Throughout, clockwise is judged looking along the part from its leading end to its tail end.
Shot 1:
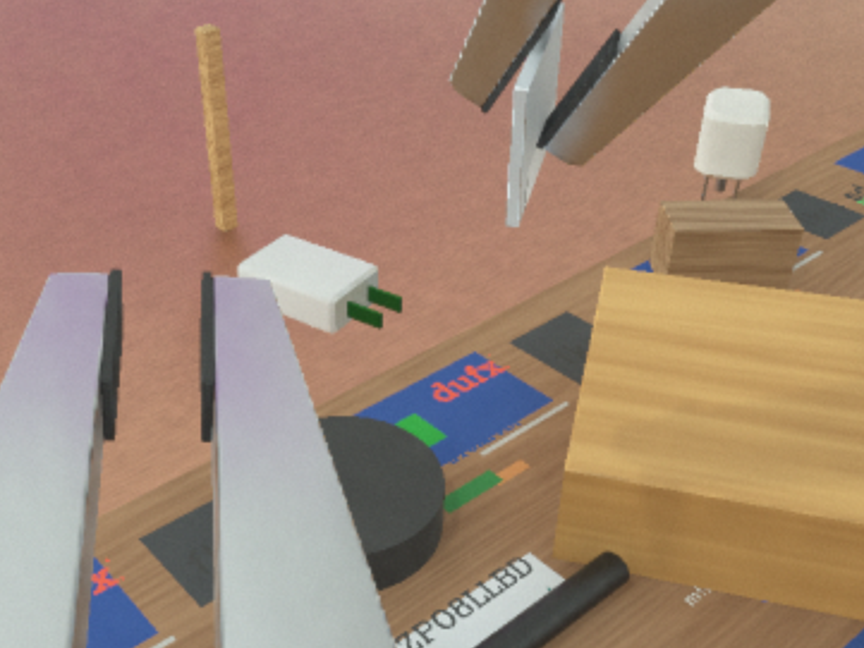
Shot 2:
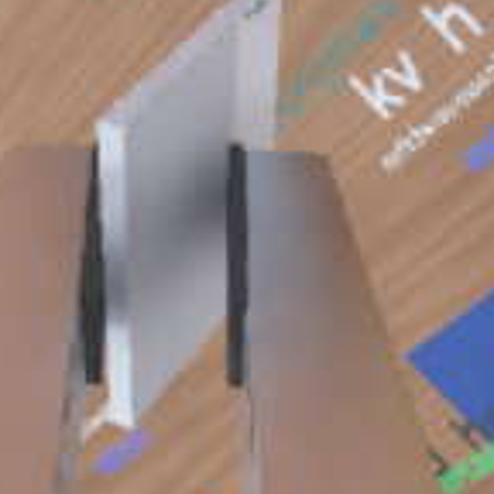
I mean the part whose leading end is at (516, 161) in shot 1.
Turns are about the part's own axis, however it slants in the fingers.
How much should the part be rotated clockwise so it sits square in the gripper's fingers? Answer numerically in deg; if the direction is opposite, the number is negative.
30
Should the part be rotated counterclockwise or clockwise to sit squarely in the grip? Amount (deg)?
Clockwise, 30 degrees
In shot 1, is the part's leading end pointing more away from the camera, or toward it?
Toward
